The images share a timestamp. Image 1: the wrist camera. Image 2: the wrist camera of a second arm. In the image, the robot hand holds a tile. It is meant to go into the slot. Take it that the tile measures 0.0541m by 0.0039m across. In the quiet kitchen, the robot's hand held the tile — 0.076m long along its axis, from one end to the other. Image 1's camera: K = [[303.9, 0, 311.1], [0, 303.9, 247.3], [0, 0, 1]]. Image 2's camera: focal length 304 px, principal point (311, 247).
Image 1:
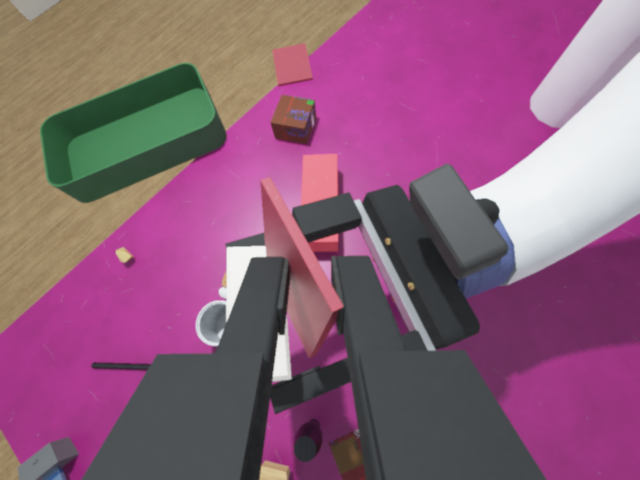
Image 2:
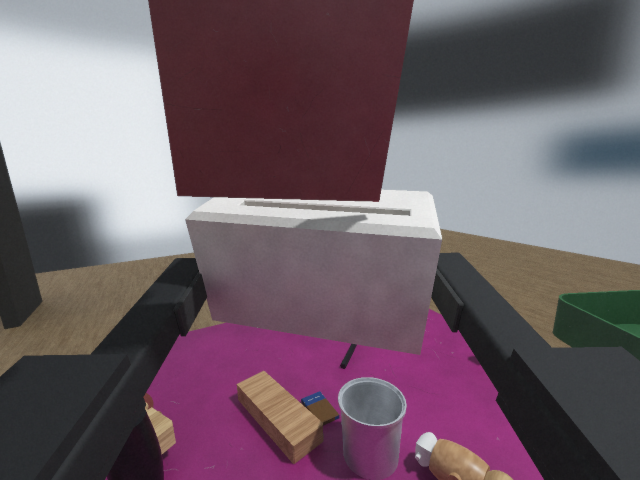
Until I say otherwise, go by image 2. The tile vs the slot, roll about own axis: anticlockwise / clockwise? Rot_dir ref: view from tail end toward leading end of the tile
Anticlockwise
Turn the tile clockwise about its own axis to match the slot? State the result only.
Yes
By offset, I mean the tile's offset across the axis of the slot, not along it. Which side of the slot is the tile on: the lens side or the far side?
the lens side
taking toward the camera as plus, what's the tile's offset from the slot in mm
+9.8 mm
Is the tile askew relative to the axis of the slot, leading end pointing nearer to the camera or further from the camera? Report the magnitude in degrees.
2° nearer
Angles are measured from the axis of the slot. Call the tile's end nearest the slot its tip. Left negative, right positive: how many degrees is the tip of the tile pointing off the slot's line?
-6°
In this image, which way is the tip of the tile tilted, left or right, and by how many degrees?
Left, 6 degrees
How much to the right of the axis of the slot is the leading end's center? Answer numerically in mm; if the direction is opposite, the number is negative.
-10.9
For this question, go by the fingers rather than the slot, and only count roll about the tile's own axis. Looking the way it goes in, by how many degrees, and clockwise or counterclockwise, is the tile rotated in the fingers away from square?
It's rotated 26° counterclockwise away from square.
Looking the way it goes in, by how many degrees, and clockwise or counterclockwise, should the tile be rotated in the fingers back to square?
It should be rotated 26° clockwise back to square.
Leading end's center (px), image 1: (290, 310)
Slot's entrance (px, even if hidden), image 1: (265, 301)
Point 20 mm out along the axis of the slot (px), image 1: (266, 291)
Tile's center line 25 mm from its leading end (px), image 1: (291, 293)
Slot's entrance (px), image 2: (319, 207)
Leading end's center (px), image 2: (281, 197)
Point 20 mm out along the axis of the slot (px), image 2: (317, 140)
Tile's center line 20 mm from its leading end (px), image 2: (283, 118)
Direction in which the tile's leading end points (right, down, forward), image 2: [-0.06, 0.89, 0.46]
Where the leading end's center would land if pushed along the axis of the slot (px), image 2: (284, 221)
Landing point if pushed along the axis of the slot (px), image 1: (288, 313)
